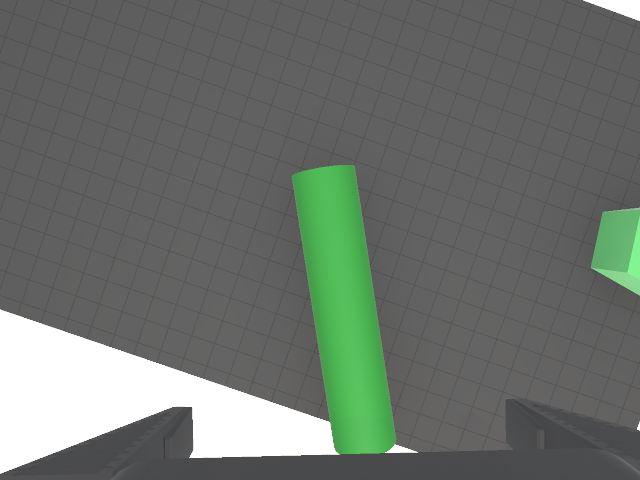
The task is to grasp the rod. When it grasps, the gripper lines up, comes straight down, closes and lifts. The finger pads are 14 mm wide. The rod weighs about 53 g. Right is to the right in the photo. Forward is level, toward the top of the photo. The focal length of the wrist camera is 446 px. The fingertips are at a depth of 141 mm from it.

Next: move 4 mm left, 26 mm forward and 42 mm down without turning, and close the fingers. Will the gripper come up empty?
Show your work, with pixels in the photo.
Open fingertips: [210, 319] and [452, 314]
Their height above the table: 13 mm
Way in: clear.
The fingers overlap it by 13 mm from their tips.
Width at the pads: 26 mm
Once gripped, the pads press on it head-on.
Weight: about 53 g
Center of mass: [344, 307], 4 mm horizontally from the middle of where it's gripped
The pads can hold that.
Answer: No.

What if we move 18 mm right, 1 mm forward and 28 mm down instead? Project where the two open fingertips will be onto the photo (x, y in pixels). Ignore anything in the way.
[260, 392] and [519, 385]

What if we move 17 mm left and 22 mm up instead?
[105, 465] and [475, 455]
